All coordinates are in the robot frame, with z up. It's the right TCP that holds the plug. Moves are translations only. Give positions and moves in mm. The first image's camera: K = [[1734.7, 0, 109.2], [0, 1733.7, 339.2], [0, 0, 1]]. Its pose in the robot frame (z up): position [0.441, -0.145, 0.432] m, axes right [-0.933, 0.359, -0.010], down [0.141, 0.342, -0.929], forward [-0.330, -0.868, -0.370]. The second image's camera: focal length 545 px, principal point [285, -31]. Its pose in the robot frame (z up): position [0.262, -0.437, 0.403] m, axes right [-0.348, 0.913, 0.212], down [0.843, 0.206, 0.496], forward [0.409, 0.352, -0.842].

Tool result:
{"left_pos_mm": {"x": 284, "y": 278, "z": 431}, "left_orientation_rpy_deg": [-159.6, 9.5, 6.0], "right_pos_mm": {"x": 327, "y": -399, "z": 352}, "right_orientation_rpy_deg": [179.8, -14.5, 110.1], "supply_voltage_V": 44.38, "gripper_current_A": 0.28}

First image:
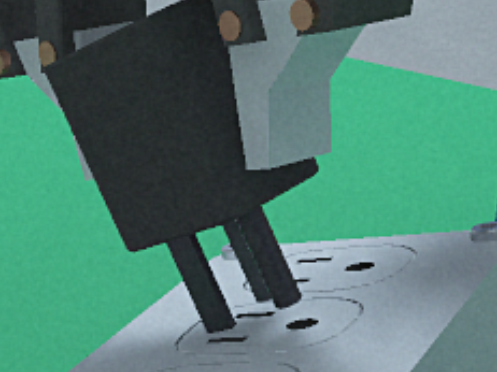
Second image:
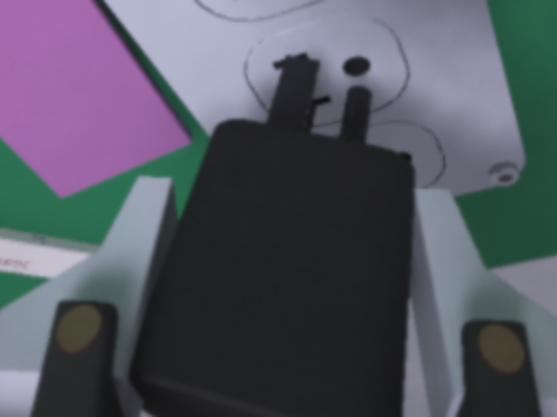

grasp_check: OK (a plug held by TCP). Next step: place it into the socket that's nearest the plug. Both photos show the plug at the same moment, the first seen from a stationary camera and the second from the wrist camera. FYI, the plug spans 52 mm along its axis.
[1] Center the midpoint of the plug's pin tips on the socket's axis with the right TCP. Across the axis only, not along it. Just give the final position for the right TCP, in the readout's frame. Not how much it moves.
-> {"x": 327, "y": -399, "z": 352}
